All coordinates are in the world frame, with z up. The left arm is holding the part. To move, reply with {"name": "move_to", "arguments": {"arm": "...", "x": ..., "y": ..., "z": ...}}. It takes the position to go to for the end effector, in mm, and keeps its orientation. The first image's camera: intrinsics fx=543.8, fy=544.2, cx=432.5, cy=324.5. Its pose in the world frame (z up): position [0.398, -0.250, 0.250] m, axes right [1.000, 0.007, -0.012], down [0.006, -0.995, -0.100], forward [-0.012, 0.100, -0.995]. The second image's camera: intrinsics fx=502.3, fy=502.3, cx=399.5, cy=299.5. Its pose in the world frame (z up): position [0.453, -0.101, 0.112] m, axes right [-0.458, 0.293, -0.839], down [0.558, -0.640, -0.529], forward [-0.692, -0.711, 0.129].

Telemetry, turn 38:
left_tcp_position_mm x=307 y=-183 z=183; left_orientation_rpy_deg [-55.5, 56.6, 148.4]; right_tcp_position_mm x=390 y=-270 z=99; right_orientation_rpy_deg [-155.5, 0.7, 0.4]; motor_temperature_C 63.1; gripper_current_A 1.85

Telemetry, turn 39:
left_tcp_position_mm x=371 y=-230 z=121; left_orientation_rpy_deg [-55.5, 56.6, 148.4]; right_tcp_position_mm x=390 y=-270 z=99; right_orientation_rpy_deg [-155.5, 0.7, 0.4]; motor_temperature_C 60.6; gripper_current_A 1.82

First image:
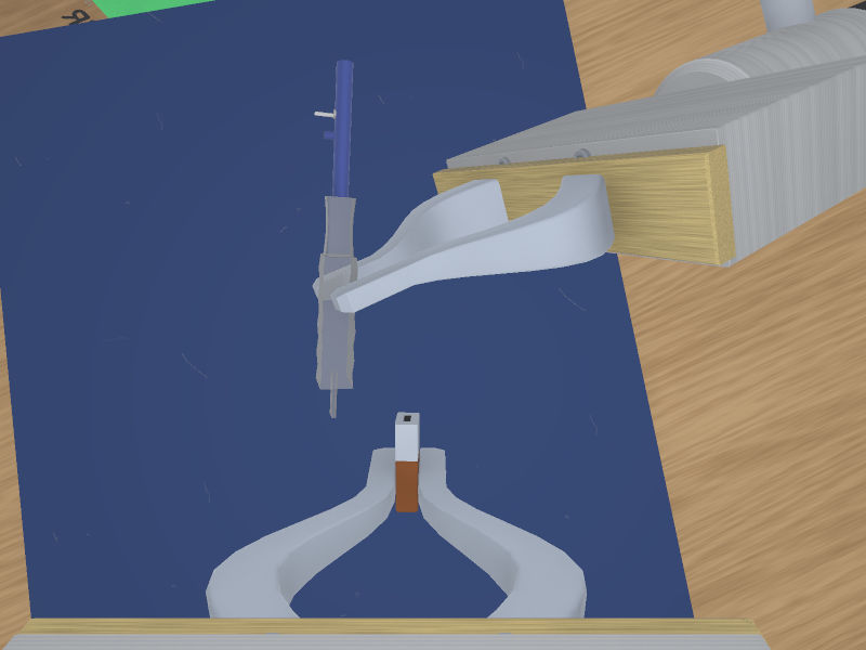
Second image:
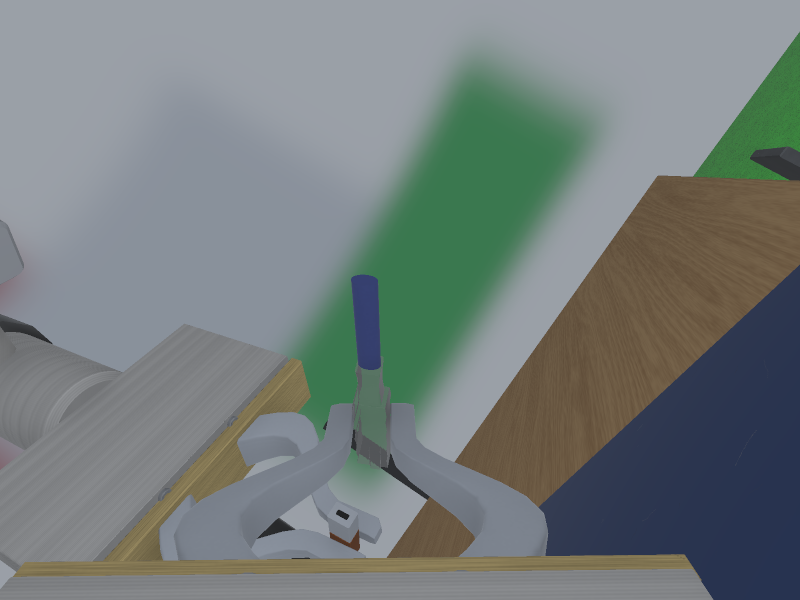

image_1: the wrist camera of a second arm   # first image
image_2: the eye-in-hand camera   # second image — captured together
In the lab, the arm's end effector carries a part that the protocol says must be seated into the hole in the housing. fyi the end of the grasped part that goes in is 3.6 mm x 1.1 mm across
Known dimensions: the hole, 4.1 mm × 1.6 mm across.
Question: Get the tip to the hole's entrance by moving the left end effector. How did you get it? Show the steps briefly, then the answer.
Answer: Now at x=371 y=-230 z=121
Move by x=19 y=-1 z=1
x: 371 + 19 = 390
y: -230 - 1 = -231
z: 121 + 1 = 122
So: {"name": "move_to", "arguments": {"arm": "left", "x": 390, "y": -231, "z": 122}}
